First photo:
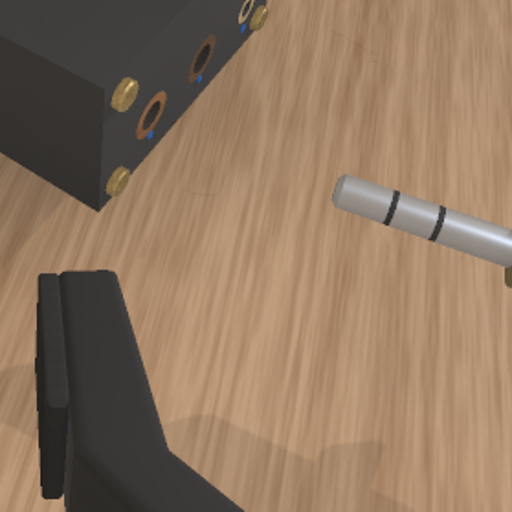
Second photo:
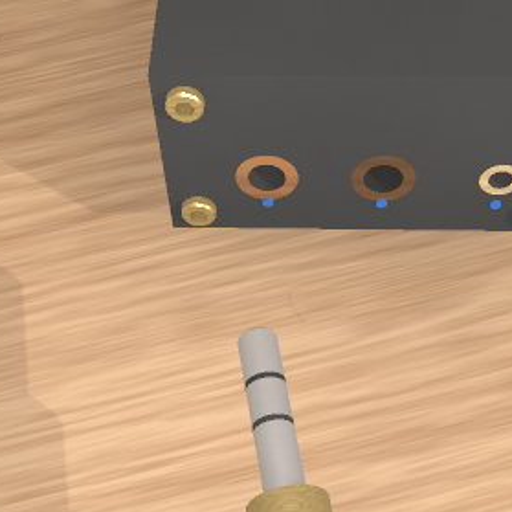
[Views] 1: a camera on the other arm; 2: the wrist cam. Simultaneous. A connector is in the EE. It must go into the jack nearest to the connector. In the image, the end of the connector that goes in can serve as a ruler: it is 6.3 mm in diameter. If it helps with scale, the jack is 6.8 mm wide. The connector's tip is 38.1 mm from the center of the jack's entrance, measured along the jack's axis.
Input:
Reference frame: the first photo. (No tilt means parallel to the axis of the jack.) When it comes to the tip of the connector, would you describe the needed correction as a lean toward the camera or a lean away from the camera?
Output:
Away

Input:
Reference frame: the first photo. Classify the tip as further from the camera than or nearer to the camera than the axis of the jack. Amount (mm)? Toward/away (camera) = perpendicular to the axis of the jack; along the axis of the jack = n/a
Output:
4.5 mm nearer

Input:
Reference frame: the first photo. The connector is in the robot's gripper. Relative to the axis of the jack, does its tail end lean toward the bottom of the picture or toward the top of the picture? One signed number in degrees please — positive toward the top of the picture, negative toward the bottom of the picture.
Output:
9

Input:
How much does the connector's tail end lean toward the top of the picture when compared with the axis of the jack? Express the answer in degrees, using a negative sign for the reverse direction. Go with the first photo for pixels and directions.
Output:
9

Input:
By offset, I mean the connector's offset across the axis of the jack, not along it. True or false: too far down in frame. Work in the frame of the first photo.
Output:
False

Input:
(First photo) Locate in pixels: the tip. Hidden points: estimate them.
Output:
[335, 188]

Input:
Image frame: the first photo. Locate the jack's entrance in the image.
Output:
[151, 115]

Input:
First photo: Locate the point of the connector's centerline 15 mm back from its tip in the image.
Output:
[423, 219]

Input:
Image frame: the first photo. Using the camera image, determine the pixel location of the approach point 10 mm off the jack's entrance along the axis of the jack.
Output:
[193, 137]

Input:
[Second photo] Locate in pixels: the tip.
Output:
[256, 335]

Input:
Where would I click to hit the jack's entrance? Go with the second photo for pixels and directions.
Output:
[266, 177]

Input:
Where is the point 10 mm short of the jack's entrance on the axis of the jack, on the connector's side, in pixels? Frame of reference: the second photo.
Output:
[264, 221]

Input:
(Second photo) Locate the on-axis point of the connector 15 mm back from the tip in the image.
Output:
[271, 416]

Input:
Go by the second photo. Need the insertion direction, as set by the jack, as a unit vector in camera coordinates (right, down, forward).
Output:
[0.04, -0.88, 0.48]

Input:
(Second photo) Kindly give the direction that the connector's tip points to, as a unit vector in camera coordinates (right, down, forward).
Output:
[-0.16, -0.86, 0.48]

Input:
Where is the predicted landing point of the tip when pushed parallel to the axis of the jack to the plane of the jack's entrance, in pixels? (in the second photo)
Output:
[266, 154]

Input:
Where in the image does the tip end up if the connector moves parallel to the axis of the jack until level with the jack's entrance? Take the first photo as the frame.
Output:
[153, 96]
